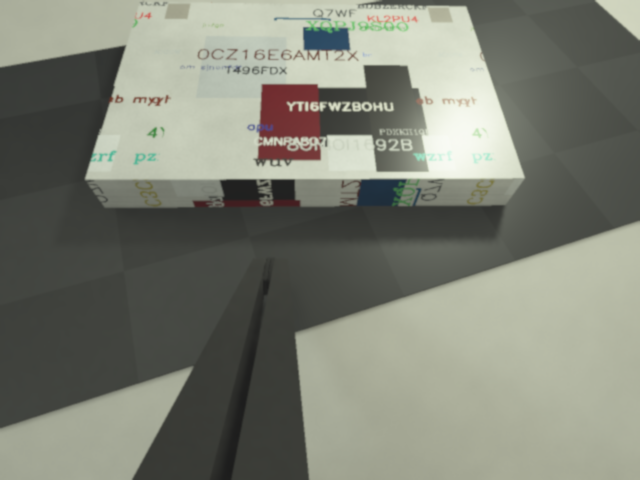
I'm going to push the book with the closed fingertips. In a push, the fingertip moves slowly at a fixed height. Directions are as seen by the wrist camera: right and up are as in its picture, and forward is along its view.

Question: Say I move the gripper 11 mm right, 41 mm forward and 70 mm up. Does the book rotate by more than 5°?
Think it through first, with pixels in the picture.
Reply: The push goes from (271, 264) to (302, 122).
In the picture, it goes mostly up.
The center of mass is at (307, 94).
The push's line passes through the center of mass.
Pushing up, through the center of mass, slides it with almost no turn.
Answer: No.

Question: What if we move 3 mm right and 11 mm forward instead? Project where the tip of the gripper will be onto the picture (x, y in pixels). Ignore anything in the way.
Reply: (279, 263)

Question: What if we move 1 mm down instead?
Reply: (271, 267)

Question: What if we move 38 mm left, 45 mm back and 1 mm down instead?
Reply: (129, 275)
